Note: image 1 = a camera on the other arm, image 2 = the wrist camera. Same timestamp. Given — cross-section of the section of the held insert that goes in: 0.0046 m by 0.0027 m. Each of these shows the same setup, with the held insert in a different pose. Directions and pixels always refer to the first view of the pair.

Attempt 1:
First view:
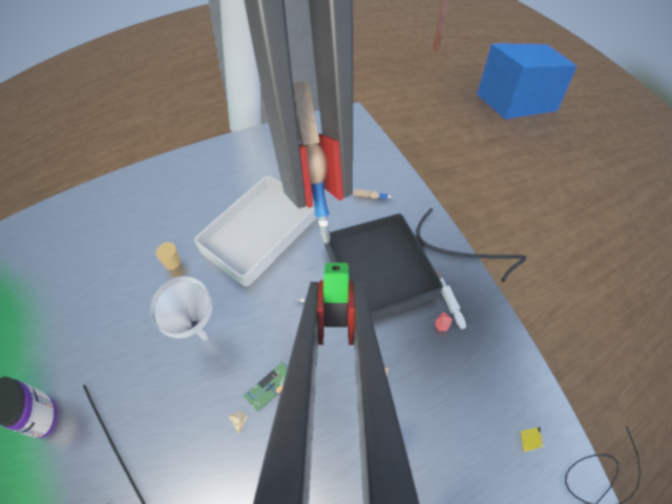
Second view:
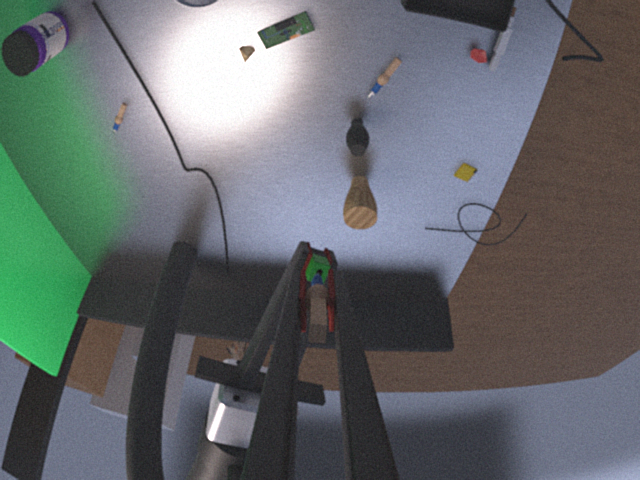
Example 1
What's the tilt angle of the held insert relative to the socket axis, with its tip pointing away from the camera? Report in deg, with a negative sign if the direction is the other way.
-3
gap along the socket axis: 10.0 mm

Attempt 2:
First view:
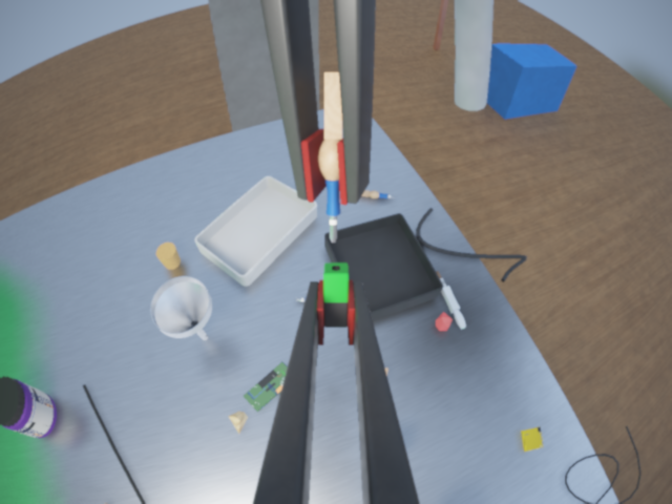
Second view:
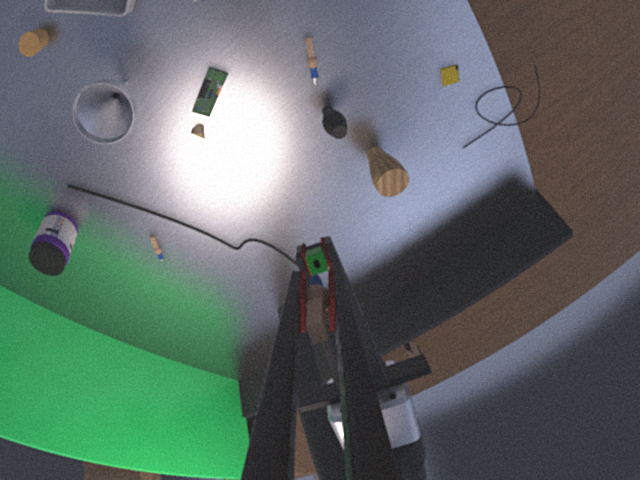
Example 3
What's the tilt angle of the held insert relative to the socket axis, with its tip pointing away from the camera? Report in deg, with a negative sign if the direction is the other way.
0
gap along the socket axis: 11.8 mm

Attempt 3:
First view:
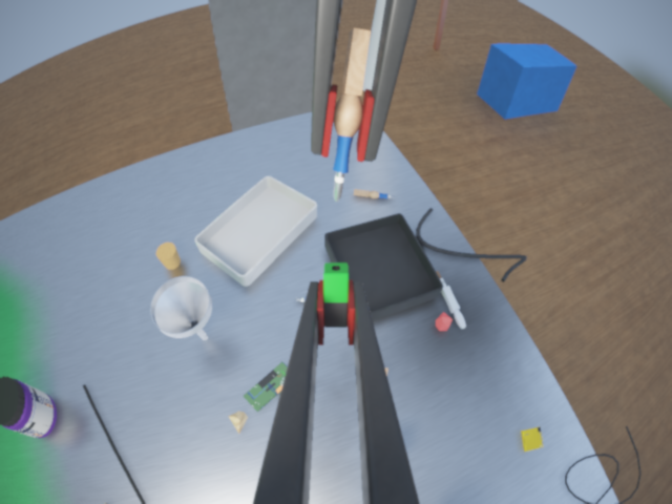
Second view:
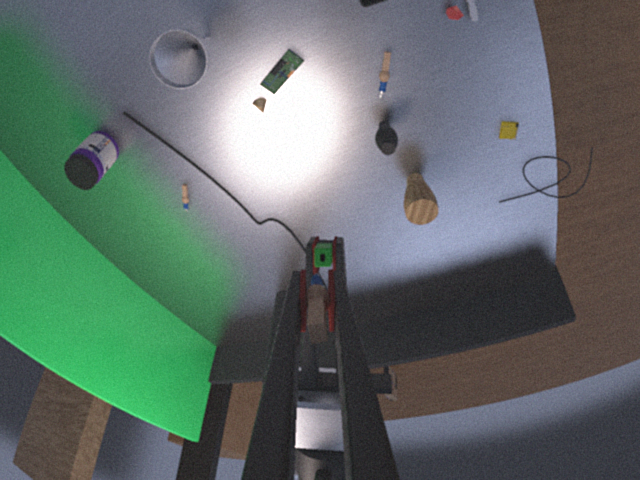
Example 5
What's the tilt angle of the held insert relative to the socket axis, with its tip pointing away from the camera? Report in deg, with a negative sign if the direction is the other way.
1
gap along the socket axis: 27.4 mm

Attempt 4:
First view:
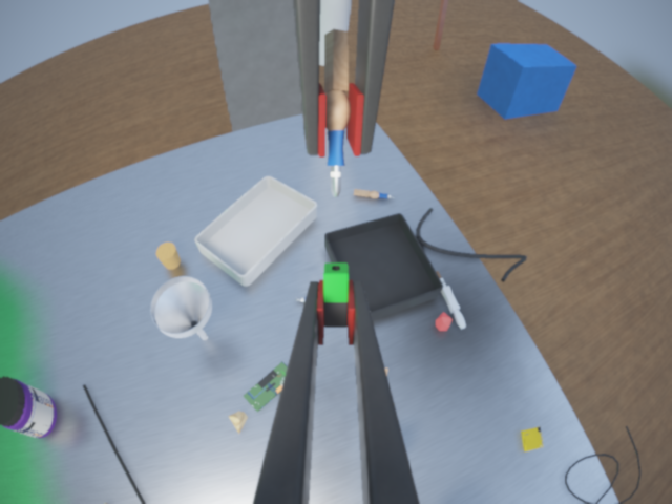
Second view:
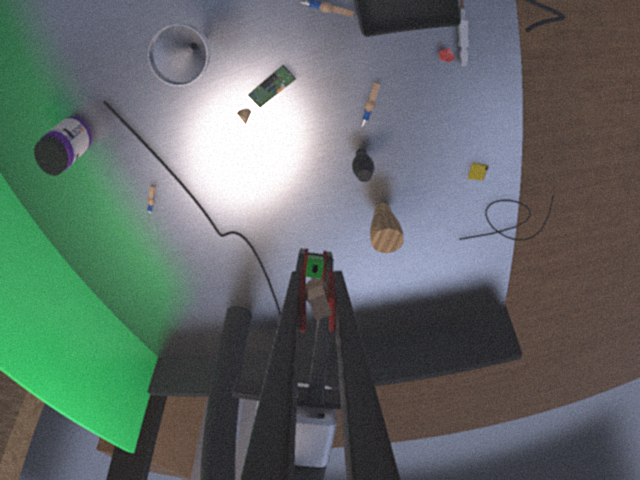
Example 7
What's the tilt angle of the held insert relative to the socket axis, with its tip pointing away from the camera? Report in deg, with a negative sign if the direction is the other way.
-7
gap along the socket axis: 28.8 mm
